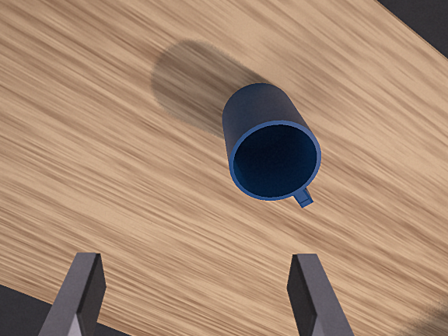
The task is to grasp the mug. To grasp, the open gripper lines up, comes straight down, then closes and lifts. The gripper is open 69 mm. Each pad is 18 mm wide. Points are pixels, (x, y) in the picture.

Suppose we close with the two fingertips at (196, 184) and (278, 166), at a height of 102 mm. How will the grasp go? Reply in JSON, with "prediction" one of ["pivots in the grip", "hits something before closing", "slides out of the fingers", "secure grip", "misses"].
{"prediction": "misses"}
